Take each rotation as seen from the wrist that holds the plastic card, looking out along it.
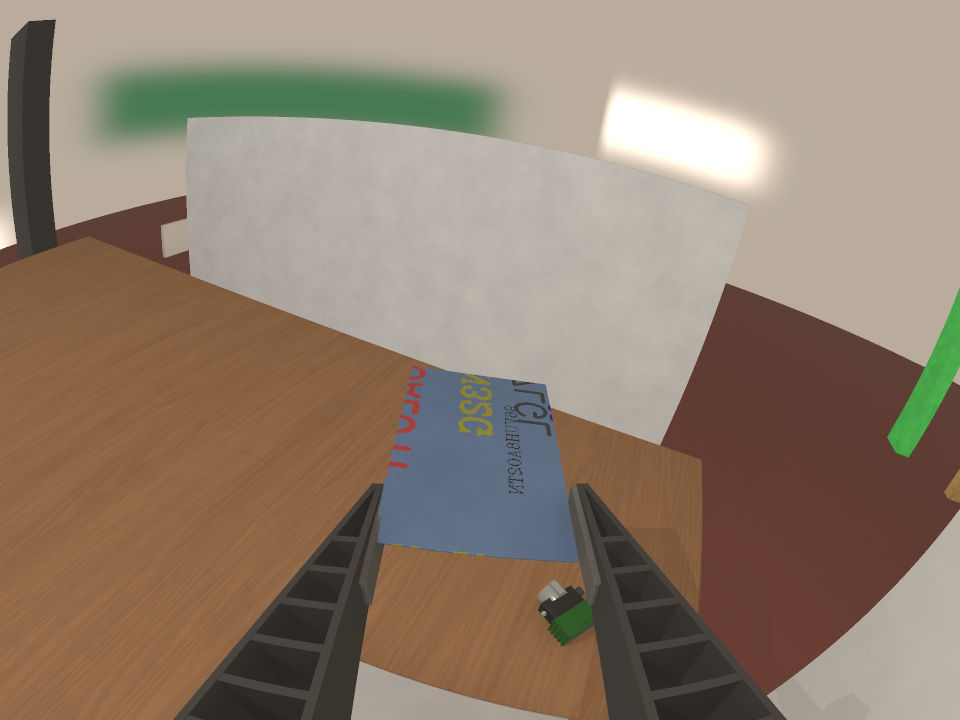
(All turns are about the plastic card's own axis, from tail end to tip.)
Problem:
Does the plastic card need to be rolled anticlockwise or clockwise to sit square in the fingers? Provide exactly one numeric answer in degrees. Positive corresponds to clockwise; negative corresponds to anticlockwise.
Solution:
-9
